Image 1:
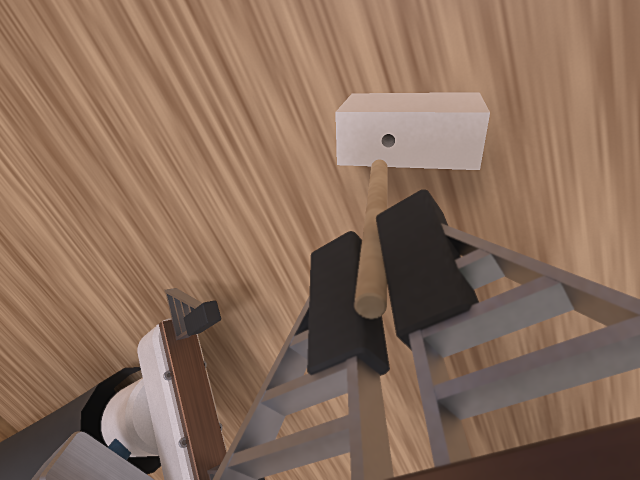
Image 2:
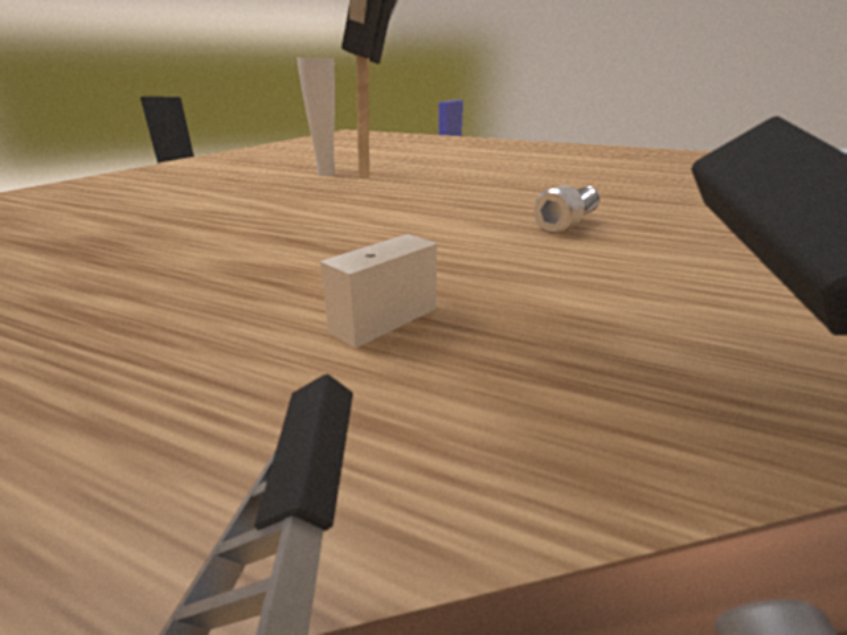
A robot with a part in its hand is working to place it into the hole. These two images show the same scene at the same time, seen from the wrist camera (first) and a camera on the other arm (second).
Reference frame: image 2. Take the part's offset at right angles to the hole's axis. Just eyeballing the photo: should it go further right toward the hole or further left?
It should go further right.
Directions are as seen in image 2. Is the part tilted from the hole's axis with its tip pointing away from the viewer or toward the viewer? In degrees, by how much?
5° toward
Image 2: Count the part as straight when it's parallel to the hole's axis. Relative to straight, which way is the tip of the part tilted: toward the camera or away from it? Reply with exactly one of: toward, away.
toward
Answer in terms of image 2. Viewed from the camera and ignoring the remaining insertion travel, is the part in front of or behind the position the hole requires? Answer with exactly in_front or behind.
behind
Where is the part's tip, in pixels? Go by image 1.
(379, 167)
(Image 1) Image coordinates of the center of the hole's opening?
(388, 140)
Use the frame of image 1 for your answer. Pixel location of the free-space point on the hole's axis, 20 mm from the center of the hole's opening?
(382, 160)
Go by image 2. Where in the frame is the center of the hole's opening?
(370, 255)
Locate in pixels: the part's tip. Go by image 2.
(363, 178)
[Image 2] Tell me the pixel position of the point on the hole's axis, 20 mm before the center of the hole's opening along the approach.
(367, 207)
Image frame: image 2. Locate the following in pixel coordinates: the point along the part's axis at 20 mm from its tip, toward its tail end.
(363, 121)
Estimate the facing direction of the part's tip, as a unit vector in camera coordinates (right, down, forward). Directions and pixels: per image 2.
[-0.04, 0.92, 0.39]
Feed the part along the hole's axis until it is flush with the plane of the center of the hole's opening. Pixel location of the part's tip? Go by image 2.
(368, 254)
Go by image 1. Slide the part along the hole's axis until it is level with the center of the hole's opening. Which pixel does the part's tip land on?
(389, 135)
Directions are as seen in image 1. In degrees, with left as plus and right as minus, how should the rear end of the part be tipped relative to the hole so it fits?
+4°
